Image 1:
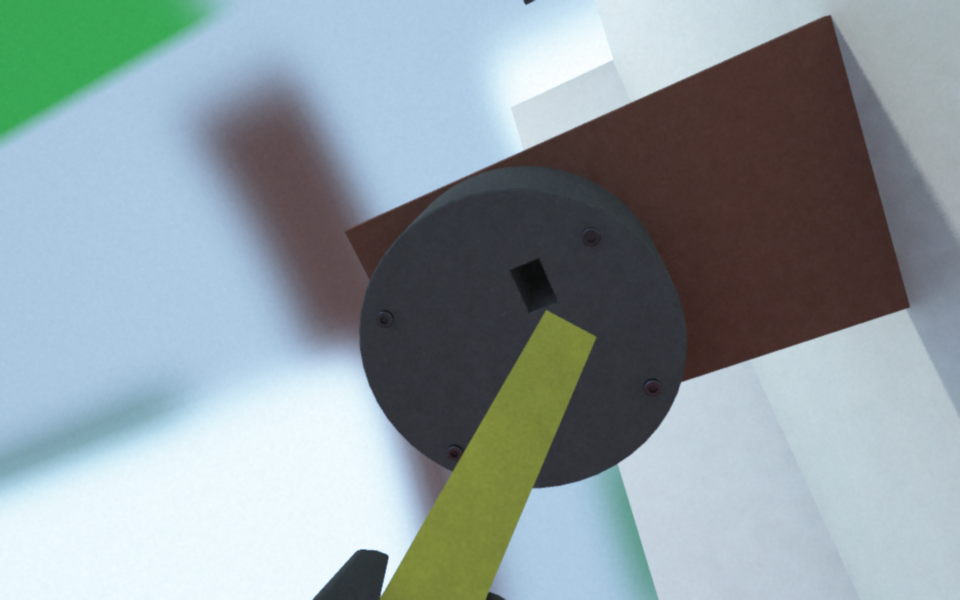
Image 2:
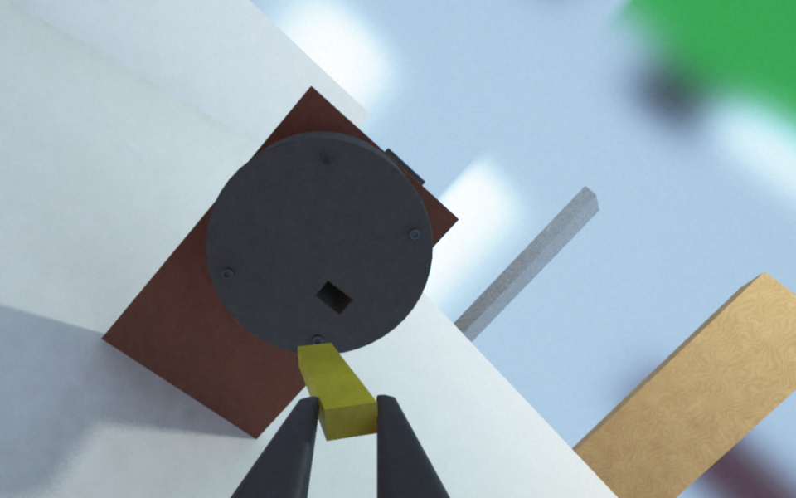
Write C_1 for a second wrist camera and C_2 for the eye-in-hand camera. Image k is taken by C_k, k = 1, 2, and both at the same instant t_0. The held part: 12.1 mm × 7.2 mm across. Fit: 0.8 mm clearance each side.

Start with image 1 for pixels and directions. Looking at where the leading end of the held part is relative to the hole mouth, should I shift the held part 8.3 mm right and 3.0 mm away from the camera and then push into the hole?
Not yet. That move goes the wrong way. Tilt the held part's rear end 14.3° right and 11.0° toward the camera, pivoting on its leading end. Turn it 42.6° clockwise, as seen from its rear end. Shift the held part 8.3 mm left and 3.0 mm away from the camera. Then guide it straight in.

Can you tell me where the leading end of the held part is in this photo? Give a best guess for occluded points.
[564, 335]

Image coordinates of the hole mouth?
[533, 286]

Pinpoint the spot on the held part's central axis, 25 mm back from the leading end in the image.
[529, 405]

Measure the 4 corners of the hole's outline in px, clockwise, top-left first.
[509, 270], [538, 258], [558, 302], [528, 313]

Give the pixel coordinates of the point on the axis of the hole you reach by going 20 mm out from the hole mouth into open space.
[530, 312]

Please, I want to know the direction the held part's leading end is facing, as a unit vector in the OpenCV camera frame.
[0.37, -0.48, 0.80]

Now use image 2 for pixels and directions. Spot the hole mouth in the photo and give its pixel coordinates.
[333, 297]

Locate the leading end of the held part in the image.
[315, 354]

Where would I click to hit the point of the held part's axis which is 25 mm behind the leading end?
[323, 370]

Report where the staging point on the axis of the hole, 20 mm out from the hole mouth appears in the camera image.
[333, 316]

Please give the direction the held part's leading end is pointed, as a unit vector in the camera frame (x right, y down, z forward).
[-0.26, -0.01, 0.96]

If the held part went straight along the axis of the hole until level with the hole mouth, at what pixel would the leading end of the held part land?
[318, 311]

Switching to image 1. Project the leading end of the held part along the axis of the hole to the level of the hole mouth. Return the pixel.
[564, 278]
